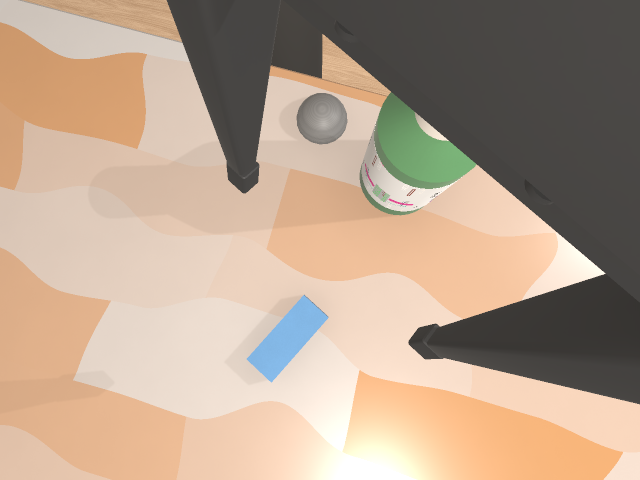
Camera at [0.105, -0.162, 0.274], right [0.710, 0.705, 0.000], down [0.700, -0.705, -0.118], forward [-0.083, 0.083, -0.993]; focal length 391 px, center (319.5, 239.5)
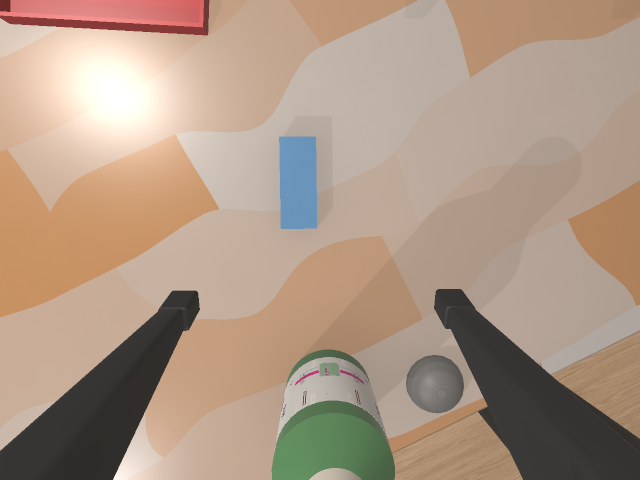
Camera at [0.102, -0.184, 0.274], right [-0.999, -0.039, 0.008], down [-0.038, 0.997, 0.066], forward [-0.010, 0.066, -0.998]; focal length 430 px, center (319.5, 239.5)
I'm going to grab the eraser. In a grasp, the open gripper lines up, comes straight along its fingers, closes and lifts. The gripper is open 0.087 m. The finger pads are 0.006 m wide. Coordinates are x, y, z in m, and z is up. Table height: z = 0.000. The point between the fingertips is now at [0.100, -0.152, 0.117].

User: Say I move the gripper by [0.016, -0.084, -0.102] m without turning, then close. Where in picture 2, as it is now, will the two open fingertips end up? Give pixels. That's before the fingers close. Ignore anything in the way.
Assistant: [222, 124] and [368, 123]

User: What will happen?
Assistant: The fingers miss it, and close on air.
